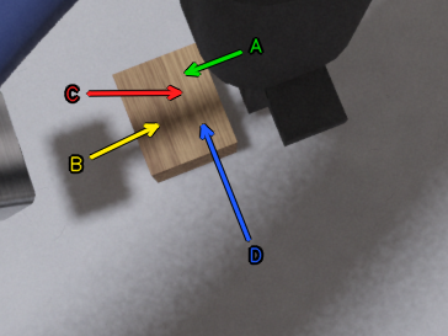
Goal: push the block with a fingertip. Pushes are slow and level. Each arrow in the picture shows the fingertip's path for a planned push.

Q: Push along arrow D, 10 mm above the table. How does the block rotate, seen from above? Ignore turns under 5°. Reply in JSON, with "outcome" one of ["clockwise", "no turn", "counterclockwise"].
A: {"outcome": "counterclockwise"}
